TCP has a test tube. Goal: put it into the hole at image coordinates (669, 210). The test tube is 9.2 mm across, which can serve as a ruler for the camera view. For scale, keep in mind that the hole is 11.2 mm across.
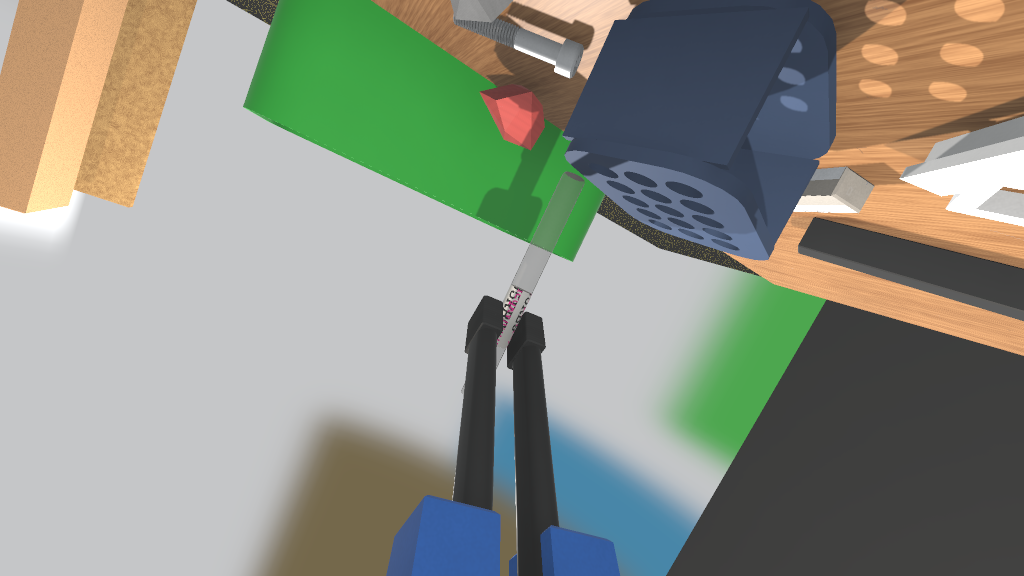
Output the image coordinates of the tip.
[574, 176]
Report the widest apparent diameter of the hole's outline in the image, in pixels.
31 px
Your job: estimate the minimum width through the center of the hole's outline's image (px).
7 px
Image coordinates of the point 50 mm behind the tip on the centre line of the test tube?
[519, 293]
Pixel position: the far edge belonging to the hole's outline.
[666, 213]
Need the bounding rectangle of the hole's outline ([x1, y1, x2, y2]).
[655, 204, 684, 217]
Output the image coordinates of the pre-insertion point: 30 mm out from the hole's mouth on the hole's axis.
[632, 283]
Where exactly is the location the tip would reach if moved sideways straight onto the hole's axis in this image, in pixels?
[666, 216]
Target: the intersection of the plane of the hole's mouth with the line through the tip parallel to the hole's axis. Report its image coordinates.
[576, 171]
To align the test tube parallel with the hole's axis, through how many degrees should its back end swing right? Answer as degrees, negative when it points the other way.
0
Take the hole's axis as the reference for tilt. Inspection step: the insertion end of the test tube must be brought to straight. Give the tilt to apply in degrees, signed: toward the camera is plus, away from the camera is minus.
2°
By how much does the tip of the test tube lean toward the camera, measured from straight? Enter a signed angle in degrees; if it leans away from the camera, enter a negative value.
-2°
